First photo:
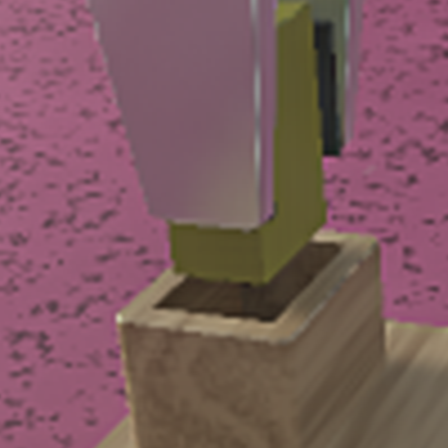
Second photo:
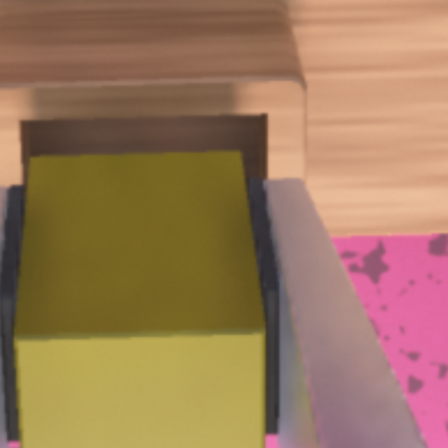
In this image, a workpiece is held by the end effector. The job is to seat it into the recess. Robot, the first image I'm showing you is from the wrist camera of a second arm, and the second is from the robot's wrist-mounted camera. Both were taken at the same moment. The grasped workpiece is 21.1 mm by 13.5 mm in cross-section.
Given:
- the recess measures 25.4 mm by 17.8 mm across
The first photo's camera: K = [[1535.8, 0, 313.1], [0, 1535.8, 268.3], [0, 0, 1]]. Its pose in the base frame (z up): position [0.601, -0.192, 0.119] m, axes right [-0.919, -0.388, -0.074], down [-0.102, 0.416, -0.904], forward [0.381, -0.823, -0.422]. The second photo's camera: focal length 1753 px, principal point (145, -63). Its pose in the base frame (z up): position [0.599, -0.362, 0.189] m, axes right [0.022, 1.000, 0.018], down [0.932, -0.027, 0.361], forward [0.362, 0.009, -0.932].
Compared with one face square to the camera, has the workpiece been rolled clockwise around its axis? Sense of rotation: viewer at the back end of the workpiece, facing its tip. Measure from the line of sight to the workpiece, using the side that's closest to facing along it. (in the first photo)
Yes
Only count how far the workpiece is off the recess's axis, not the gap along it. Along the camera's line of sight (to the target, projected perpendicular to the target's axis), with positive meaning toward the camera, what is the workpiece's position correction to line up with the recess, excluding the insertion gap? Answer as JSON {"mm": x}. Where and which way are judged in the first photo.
{"mm": 1}
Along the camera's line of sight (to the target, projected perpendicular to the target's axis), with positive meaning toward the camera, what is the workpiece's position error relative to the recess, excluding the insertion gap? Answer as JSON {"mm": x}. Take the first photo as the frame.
{"mm": -1}
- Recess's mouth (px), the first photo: (252, 274)
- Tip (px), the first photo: (252, 249)
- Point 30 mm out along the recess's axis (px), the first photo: (231, 65)
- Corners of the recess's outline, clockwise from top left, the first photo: (151, 307), (233, 232), (346, 243), (273, 323)
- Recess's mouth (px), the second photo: (145, 194)
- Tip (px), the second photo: (137, 211)
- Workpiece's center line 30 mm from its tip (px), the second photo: (141, 388)
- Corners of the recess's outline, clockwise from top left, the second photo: (19, 120), (268, 113), (267, 265), (27, 271)
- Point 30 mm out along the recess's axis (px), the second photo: (151, 364)
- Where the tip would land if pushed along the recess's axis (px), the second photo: (136, 194)
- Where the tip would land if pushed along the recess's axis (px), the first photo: (255, 272)
